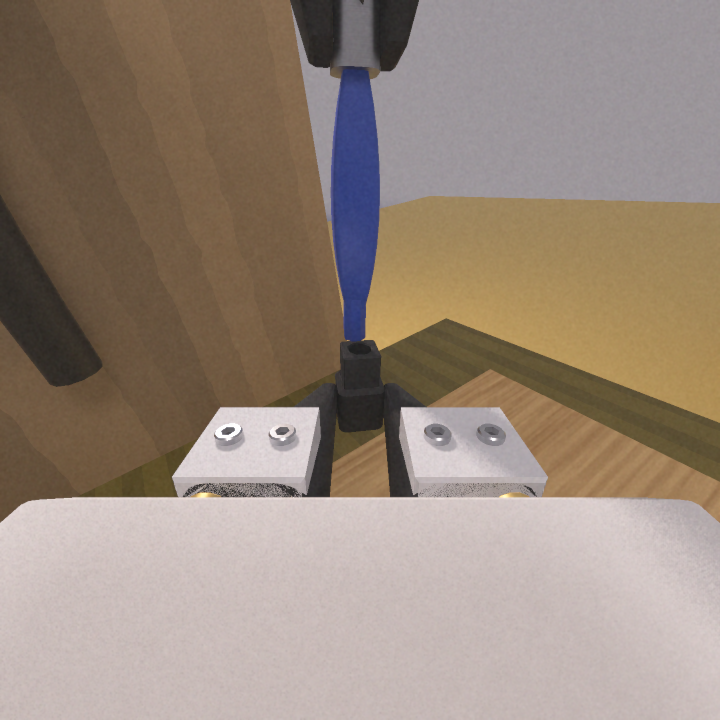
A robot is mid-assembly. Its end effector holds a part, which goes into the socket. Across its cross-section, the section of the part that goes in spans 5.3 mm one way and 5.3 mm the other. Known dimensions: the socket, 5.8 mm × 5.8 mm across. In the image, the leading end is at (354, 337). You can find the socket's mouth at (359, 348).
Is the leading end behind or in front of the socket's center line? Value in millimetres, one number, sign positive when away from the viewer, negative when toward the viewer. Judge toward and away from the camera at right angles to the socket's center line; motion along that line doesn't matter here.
1
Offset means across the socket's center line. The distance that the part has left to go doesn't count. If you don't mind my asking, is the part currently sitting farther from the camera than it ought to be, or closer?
farther
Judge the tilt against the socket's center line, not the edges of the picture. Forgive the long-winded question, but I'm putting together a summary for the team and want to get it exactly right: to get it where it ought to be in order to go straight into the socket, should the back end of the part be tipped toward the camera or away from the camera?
Toward
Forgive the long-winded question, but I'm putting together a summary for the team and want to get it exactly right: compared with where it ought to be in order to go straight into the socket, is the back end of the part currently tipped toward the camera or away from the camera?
Away
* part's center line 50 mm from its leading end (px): (354, 92)
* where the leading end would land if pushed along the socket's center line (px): (354, 345)
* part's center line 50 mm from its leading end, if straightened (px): (356, 90)
